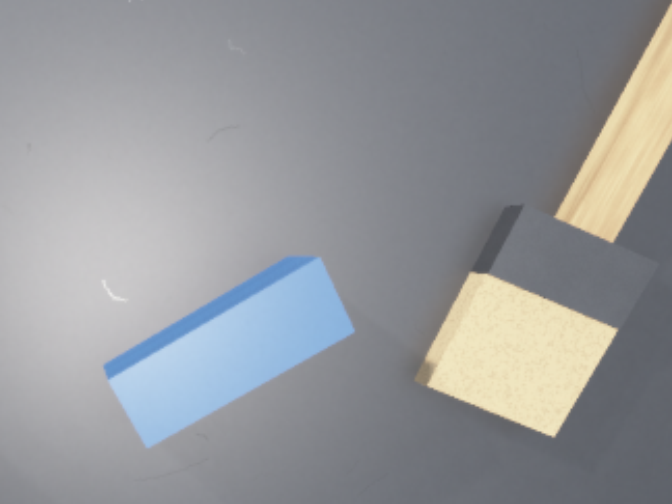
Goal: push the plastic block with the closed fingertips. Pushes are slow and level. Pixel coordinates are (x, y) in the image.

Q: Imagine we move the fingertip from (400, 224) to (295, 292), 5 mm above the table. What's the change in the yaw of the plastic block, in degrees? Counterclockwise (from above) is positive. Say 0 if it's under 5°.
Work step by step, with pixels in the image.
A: In the image, it goes mostly left.
The center of mass is at (219, 349). Projected to the push's height, it's at (212, 345).
The push's line passes through the center of mass.
Pushing left, through the center of mass, slides it with almost no turn.
Answer: 0
